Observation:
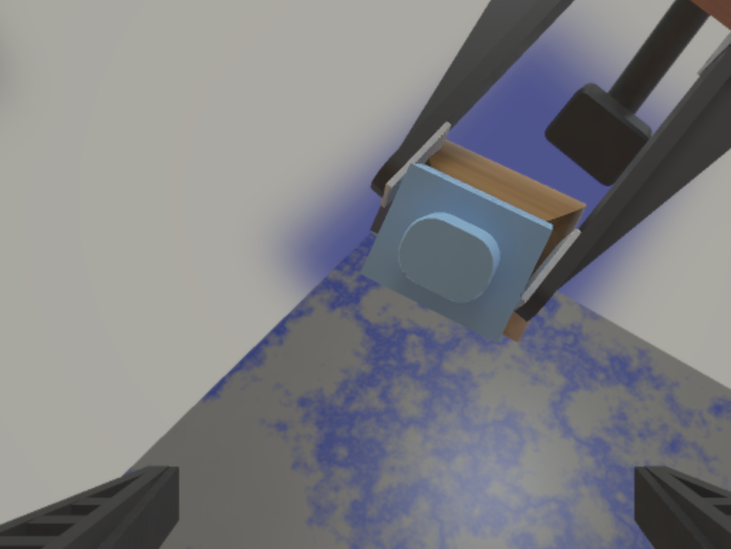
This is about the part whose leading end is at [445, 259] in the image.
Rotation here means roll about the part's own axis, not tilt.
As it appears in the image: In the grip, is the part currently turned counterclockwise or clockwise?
counterclockwise
